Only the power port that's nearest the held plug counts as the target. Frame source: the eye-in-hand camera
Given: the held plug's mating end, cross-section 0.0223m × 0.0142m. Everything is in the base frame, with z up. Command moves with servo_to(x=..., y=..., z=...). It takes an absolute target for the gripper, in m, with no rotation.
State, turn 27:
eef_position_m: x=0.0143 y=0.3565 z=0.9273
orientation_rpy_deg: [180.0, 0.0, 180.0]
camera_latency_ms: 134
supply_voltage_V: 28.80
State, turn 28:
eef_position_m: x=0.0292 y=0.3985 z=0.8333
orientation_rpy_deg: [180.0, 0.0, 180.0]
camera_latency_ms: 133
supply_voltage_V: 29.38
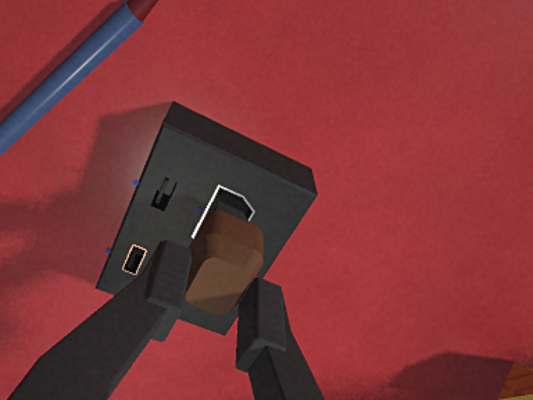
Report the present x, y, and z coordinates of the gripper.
x=0.0292 y=0.3985 z=0.8333
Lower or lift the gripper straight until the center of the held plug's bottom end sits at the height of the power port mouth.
servo_to(x=0.0292, y=0.3985, z=0.8242)
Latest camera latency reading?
133 ms
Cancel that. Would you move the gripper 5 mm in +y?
servo_to(x=0.0292, y=0.4035, z=0.8333)
